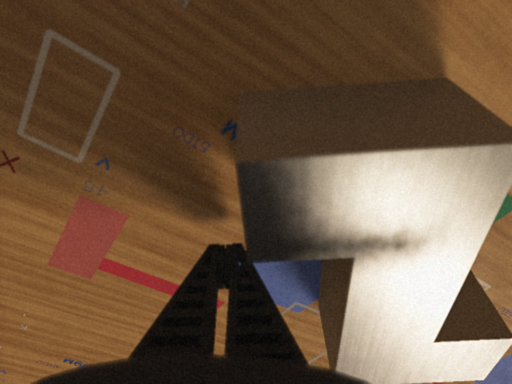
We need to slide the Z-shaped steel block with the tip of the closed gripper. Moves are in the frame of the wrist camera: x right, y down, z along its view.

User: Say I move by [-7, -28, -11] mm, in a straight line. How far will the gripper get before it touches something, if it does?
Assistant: About 18 mm
